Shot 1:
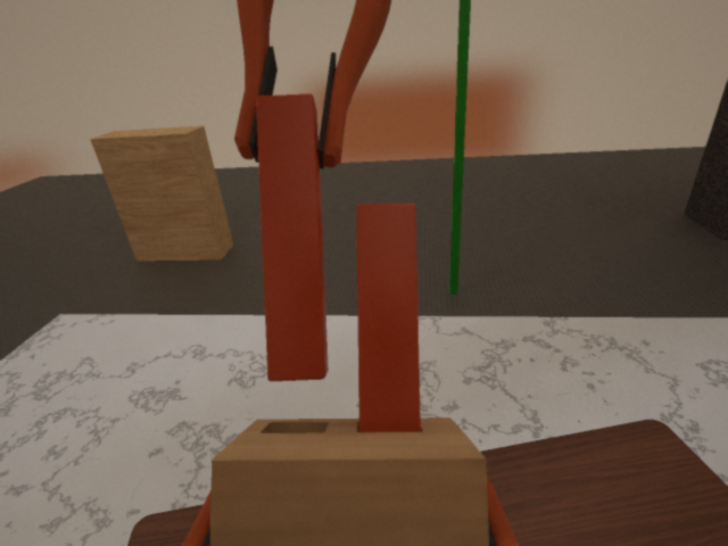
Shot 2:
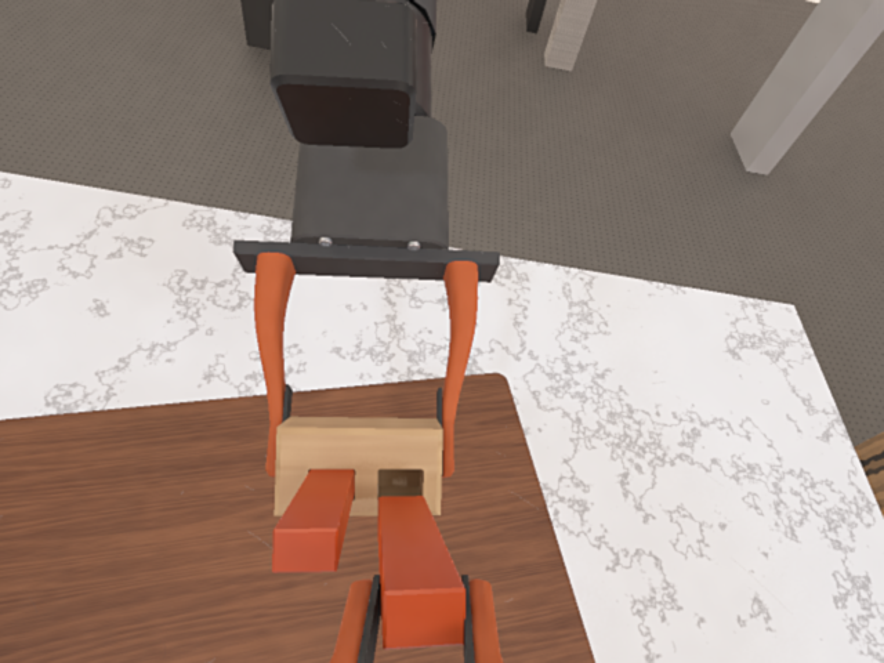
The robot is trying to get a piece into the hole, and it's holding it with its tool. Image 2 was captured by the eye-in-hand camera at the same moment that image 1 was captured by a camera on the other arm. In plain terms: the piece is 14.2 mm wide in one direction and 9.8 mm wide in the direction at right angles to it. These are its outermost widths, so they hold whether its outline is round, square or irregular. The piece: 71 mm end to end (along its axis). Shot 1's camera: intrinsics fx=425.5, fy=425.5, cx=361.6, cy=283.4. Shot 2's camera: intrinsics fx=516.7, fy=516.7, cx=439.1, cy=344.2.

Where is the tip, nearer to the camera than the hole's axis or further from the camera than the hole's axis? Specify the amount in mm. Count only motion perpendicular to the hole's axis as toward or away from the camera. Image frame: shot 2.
5.2 mm further
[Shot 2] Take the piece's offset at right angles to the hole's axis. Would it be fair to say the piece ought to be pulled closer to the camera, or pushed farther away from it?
pulled
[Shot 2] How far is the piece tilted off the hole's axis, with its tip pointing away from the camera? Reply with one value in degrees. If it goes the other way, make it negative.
4
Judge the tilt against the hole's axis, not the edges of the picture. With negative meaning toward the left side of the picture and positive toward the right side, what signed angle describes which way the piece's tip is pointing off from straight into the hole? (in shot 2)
-2°
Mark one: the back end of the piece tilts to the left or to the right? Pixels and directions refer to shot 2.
right
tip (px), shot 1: (299, 377)
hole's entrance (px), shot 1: (296, 427)
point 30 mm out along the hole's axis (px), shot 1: (296, 303)
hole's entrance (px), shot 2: (400, 485)
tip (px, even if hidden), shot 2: (401, 512)
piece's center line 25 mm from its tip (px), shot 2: (406, 537)
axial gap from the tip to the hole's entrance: 11.2 mm
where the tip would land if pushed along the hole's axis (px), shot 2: (400, 501)
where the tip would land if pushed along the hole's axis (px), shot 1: (299, 422)
